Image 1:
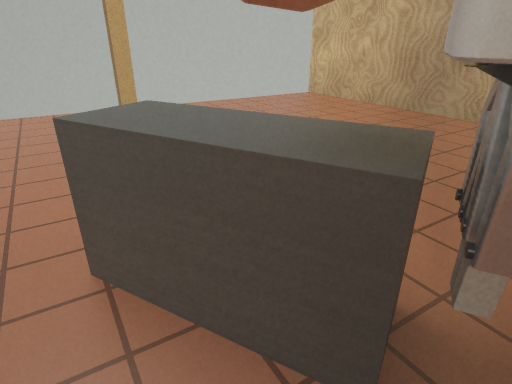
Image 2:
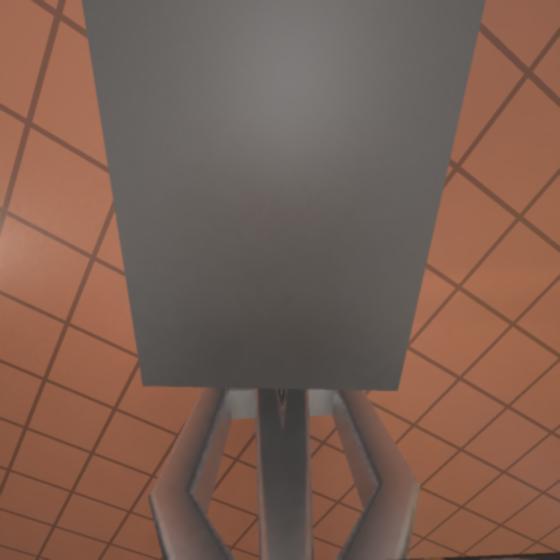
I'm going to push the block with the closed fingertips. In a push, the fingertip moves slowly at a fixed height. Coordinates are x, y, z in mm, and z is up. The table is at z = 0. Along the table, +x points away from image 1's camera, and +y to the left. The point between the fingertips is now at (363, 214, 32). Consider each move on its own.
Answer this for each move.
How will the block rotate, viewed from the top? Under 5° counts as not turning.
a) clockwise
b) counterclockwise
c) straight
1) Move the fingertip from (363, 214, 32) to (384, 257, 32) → c
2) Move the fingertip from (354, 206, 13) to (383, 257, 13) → c
